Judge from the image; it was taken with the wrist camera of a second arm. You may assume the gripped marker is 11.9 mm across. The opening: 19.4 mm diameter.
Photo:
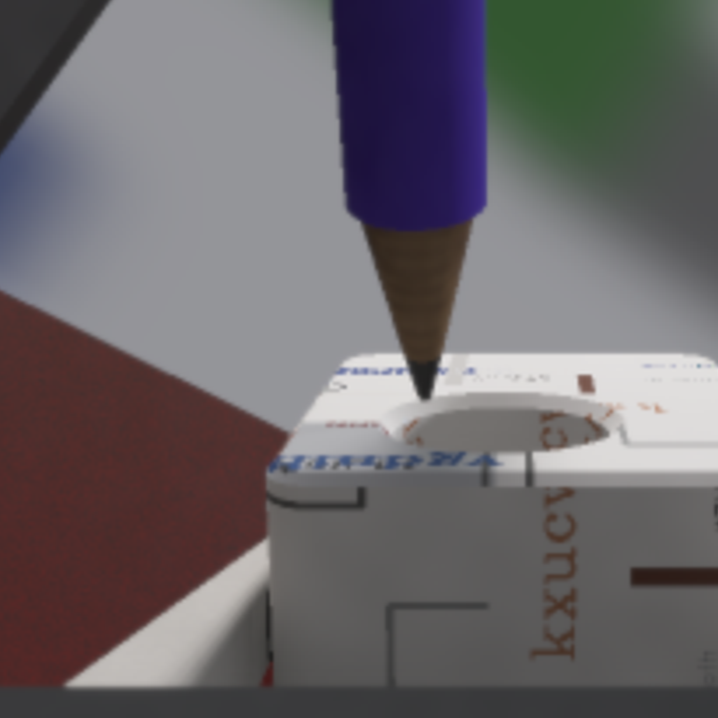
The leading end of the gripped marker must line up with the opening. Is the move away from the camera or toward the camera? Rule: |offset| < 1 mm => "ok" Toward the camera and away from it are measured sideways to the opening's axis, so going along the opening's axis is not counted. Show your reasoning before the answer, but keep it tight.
Leading end at (424, 398), opening at (501, 419)
Gap along the axis ≈ 1.4 mm
Pushed straight in, it lands at (425, 413)
Its miss has a component of 7.7 px away from the camera
Scale that way ≈ 2.73 px/mm
Offset = 7.7 / 2.73 = 2.8 mm
Answer: toward
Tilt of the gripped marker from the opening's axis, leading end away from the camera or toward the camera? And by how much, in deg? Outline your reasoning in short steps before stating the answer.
If it were straight, the gripped marker would be seen about 77° from end-on
It's seen about 58° from end-on
Its rear end leans 77 - 58 = 19° toward the camera, so its leading end points away from the camera
Answer: away, 19°
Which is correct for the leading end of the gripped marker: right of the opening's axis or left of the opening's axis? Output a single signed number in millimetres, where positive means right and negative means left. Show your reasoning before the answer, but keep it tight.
Leading end at (424, 398), opening at (501, 419)
Gap along the axis ≈ 1.4 mm
Pushed straight in, it lands at (425, 413)
Its miss has a component of 76.2 px left
Scale that way ≈ 11.12 px/mm
Offset = 76.2 / 11.12 = 6.9 mm
Answer: -6.9
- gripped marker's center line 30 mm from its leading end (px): (411, 76)
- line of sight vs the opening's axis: 76°
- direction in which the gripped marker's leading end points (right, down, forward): [0.00, 0.88, 0.48]
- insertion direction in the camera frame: [0.00, 0.98, 0.17]
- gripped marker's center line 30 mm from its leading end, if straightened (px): (419, 60)
